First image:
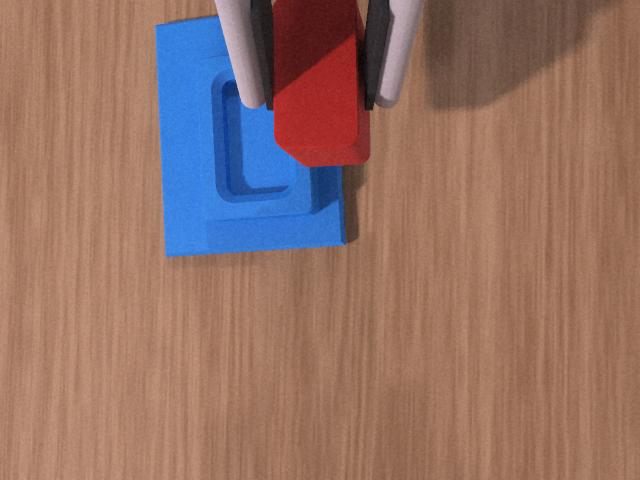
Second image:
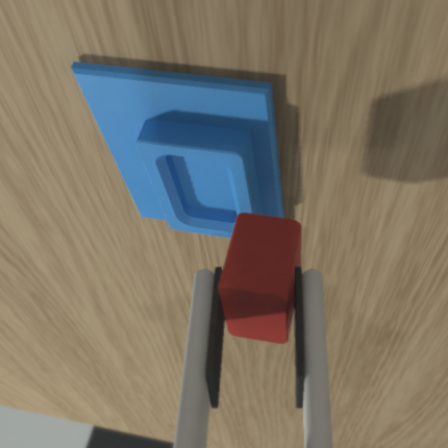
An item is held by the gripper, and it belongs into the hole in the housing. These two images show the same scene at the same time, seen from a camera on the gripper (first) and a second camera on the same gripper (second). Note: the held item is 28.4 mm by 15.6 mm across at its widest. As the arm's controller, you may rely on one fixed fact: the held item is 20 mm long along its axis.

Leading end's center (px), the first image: [332, 99]
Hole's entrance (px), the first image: [252, 133]
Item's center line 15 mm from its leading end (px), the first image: [319, 77]
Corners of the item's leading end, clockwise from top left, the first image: [295, 37], [367, 30], [371, 164], [298, 167]
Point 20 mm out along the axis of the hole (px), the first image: [223, 113]
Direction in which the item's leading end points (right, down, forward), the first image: [0.18, 0.05, 0.98]
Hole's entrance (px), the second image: [201, 196]
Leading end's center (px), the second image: [271, 246]
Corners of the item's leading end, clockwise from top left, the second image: [235, 210], [302, 219], [300, 277], [244, 269]
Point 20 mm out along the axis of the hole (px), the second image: [181, 259]
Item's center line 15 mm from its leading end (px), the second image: [259, 299]
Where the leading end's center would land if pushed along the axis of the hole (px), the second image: [281, 203]
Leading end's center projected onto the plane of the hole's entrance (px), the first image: [343, 114]
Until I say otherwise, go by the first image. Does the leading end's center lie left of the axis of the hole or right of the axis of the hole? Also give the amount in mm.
22.1 mm right
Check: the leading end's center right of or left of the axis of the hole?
Right
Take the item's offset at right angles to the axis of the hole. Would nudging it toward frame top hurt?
Yes
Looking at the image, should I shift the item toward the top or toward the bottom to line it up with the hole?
Shift it toward the bottom of the image.
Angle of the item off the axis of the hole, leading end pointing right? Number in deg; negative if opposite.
-1
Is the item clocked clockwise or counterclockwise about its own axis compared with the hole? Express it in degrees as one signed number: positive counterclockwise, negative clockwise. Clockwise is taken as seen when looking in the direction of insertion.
-2
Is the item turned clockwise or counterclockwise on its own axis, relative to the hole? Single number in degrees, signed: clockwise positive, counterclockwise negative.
2
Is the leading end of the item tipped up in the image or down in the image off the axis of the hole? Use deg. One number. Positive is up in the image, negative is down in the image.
-1
